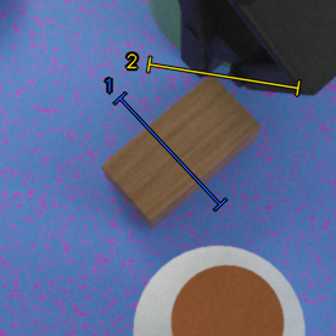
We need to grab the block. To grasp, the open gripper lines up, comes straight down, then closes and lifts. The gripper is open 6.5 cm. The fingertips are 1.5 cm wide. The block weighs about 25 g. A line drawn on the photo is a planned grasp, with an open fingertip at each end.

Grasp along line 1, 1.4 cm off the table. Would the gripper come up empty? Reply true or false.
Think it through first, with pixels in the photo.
Open fingertips: (120, 98) and (220, 204)
Way in: clear.
The fingers overlap it by 0.7 cm from their tips.
Width at the pads: 3.1 cm
Once gripped, the pads press on it head-on.
Weight: about 25 g
Center of mass: (181, 151), 0.4 cm horizontally from the middle of where it's gripped
The pads can hold that.
Answer: false
